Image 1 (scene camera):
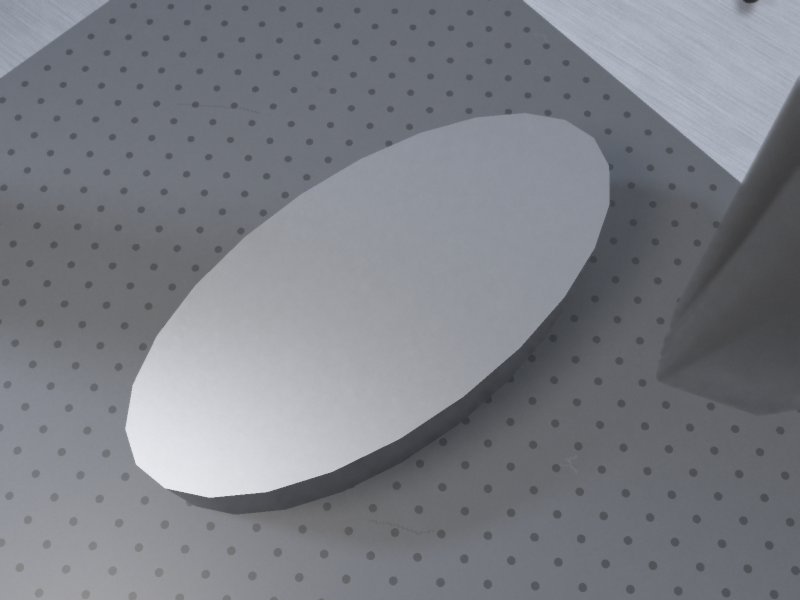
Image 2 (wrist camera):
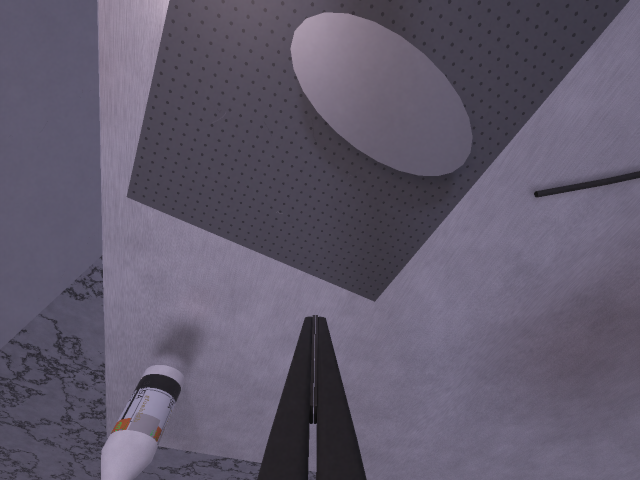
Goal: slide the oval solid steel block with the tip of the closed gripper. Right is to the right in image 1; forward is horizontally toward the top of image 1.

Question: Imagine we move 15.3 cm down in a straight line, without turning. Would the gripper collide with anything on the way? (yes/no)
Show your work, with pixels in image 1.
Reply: Path of the gripper's tip: (715, 362) to (527, 531)
Height above the table: 20.2 cm to 4.9 cm
Nothing is in the way.
Answer: no
